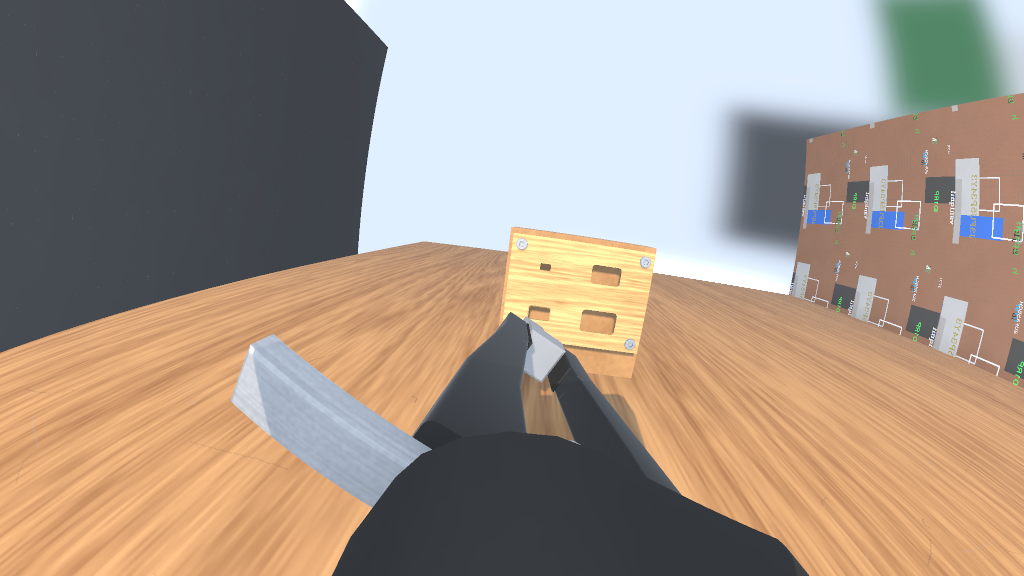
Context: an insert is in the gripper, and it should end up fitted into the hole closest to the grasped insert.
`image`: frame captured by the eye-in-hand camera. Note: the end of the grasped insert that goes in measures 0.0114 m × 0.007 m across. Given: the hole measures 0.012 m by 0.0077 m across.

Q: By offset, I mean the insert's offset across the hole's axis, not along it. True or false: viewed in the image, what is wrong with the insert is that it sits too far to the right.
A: False
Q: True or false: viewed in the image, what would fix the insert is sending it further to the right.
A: True
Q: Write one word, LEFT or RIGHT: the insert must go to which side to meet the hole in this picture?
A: RIGHT
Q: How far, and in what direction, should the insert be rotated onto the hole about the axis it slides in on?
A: 28 degrees counterclockwise
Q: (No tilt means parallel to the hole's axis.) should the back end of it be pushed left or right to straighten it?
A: left
